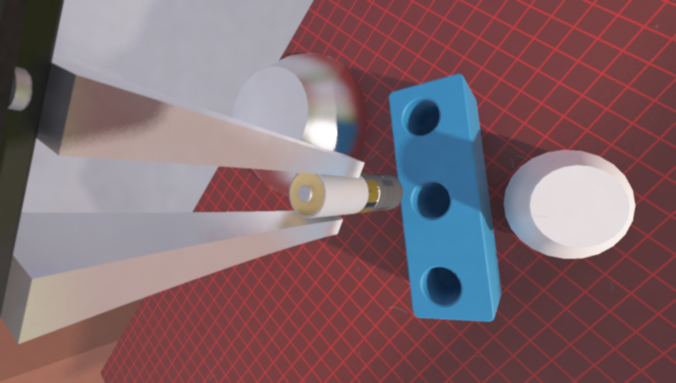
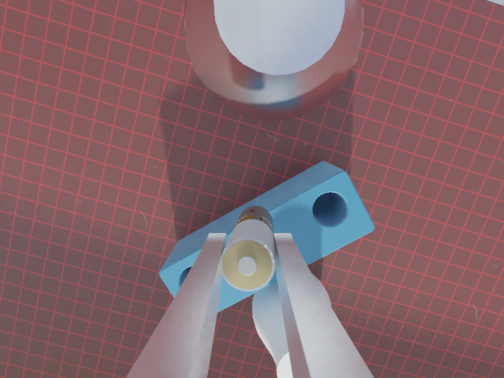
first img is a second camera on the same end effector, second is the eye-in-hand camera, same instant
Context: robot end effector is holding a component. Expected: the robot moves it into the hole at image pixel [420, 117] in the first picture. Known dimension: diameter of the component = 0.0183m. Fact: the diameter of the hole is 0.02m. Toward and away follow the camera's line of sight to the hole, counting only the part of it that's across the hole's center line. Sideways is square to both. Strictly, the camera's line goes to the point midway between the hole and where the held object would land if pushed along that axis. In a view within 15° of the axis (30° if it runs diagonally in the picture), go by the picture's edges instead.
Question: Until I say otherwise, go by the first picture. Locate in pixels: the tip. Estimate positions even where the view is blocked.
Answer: (387, 192)

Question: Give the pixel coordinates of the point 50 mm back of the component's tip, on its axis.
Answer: (330, 193)

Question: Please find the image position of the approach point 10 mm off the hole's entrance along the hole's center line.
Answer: (415, 113)

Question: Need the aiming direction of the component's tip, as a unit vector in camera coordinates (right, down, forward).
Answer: [0.58, -0.01, 0.82]

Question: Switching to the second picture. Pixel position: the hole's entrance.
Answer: (330, 209)

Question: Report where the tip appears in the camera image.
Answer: (255, 222)

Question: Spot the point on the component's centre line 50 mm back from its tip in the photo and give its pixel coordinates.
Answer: (250, 251)

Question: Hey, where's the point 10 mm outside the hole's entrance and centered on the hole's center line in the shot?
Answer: (334, 214)

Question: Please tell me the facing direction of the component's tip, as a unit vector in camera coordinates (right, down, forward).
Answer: [0.06, -0.09, 0.99]

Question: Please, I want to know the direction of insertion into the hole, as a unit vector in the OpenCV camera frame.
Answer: [0.00, -0.18, 0.98]

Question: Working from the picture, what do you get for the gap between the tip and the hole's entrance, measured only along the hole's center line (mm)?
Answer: 14 mm

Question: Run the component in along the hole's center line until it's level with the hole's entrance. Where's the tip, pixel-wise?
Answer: (255, 215)

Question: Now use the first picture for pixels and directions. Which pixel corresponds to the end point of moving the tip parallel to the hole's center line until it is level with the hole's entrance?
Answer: (396, 192)

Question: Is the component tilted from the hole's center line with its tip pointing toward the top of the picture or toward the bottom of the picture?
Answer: up

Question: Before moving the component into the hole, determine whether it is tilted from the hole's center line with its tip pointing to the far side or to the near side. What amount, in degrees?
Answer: near side, 5°

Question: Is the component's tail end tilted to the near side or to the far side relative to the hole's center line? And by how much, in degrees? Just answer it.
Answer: far side, 5°

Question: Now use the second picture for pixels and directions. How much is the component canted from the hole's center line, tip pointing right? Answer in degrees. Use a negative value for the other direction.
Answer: 1

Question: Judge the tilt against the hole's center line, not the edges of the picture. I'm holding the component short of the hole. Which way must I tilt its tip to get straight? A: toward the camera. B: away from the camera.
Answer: A
